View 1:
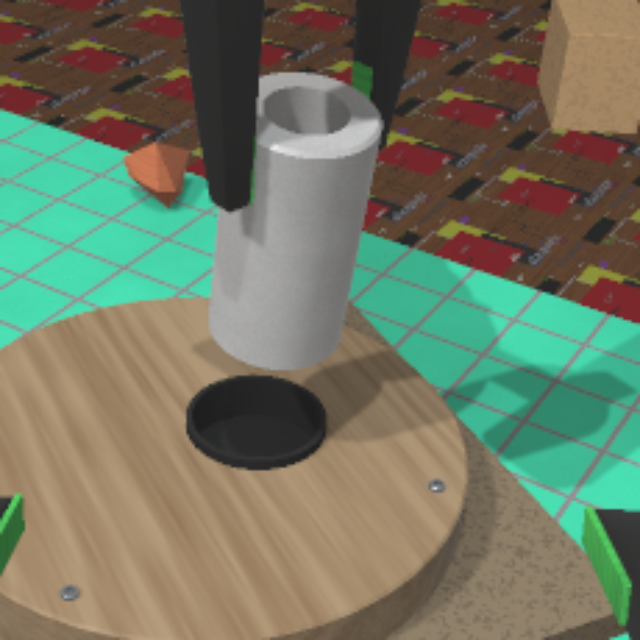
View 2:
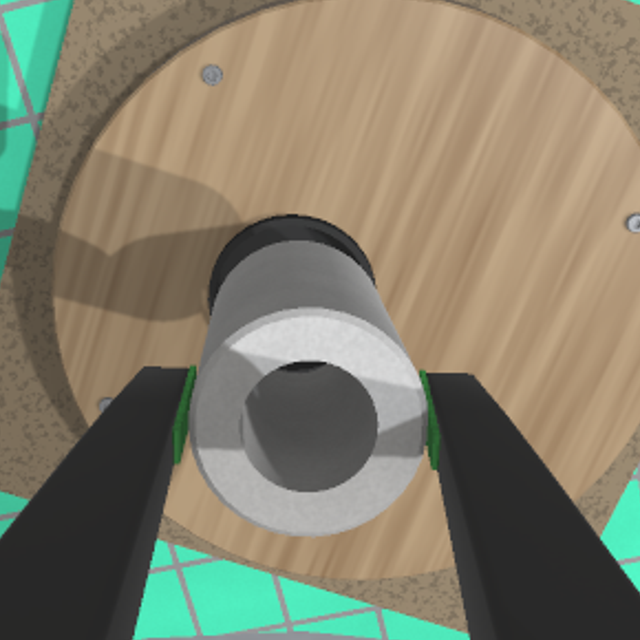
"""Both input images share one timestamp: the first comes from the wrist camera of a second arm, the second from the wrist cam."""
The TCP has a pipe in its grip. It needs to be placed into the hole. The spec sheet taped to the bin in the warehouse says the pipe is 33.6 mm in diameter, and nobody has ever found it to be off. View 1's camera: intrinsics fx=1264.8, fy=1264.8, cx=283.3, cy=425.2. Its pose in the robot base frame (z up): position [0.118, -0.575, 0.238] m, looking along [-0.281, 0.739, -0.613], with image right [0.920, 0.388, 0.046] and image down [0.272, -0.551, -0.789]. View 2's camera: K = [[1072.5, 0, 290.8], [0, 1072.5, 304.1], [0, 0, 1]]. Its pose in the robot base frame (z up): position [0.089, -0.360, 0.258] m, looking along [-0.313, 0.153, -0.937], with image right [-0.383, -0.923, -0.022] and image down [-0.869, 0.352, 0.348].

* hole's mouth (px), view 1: (256, 416)
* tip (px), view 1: (275, 324)
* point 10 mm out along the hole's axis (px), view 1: (257, 386)
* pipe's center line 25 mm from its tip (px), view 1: (286, 244)
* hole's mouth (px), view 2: (292, 299)
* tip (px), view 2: (297, 325)
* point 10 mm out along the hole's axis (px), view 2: (291, 315)
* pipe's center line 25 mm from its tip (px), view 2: (301, 359)
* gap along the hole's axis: 33.9 mm
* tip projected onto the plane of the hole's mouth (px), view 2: (300, 270)
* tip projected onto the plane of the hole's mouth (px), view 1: (269, 430)
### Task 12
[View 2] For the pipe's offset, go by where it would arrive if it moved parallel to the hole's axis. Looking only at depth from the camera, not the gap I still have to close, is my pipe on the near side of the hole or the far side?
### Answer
It's on the near side.
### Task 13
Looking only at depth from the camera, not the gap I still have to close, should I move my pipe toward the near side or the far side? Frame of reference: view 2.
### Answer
Toward the far side.
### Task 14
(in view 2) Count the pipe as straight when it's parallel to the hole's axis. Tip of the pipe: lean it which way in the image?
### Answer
Right
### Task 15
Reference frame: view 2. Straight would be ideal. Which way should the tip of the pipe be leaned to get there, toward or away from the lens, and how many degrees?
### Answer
Toward the lens, 8°
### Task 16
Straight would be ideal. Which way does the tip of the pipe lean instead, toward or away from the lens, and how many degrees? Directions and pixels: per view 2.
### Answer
Away from the lens, 8°
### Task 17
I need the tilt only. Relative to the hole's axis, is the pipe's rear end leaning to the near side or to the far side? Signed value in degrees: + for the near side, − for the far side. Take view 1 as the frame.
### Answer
7
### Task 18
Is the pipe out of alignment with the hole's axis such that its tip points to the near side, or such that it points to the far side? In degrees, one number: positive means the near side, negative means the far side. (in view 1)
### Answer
-7
